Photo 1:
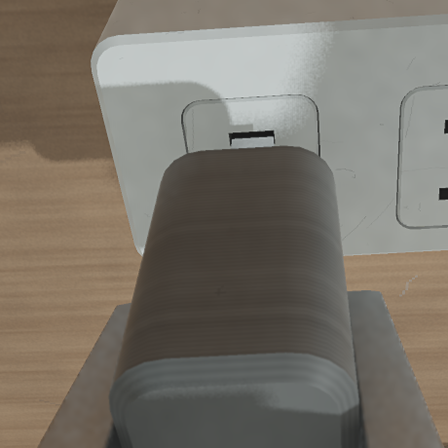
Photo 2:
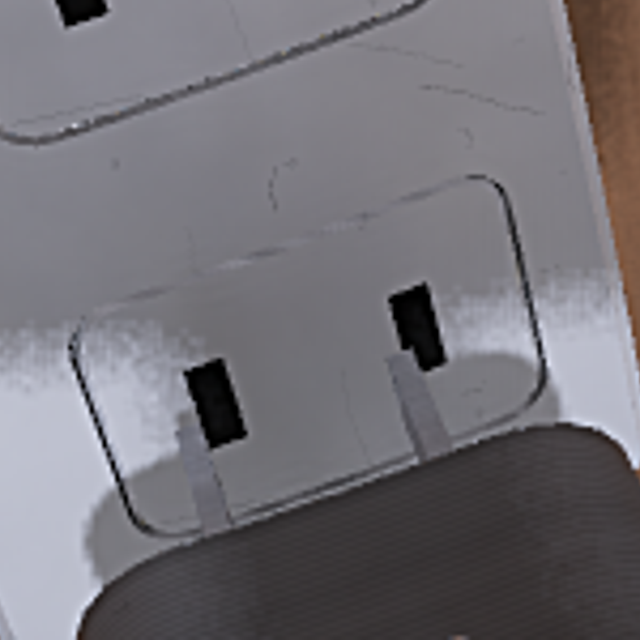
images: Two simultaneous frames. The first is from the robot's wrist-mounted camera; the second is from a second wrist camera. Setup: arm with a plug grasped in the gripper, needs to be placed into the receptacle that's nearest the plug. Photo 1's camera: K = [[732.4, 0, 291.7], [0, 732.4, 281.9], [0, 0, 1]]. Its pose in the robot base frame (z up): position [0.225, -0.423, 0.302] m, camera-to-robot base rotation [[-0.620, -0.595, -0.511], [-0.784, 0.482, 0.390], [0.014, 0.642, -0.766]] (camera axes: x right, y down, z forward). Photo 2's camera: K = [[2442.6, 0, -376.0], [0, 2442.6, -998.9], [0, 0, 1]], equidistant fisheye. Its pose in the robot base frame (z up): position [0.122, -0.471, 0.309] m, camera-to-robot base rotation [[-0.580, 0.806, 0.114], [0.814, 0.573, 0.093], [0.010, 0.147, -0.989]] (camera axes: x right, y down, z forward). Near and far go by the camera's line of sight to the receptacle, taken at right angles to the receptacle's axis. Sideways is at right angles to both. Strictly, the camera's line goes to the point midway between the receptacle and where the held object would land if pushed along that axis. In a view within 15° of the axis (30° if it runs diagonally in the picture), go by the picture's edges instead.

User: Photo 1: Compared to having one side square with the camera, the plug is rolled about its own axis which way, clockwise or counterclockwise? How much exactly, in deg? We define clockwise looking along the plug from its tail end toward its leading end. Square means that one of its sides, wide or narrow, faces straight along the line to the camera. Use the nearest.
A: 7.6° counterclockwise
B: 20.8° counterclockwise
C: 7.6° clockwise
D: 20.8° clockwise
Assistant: A

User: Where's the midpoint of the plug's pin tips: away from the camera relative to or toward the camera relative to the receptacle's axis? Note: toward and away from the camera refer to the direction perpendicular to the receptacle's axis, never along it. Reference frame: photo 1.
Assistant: toward

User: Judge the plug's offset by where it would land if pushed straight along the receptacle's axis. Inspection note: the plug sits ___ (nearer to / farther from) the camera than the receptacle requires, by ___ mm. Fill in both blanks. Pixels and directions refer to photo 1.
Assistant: Nearer to, 2 mm

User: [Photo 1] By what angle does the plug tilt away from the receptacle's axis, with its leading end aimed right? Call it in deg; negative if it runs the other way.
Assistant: +0.2

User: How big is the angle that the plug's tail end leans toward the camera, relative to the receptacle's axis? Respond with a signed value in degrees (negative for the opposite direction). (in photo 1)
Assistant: +0.8

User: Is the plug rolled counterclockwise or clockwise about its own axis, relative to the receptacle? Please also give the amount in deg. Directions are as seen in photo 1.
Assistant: 0.0°
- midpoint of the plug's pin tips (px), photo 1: (256, 176)
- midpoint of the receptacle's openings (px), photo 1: (255, 172)
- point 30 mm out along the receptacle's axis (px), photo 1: (250, 290)
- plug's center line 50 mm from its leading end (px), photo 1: (244, 422)
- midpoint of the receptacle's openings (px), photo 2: (317, 368)
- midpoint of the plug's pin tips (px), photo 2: (302, 421)
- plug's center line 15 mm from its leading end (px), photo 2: (364, 596)
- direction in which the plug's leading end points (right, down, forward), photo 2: [0.00, -0.15, 0.99]
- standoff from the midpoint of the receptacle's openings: 5 mm
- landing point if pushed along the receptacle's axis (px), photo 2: (284, 374)
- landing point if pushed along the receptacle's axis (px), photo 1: (257, 162)
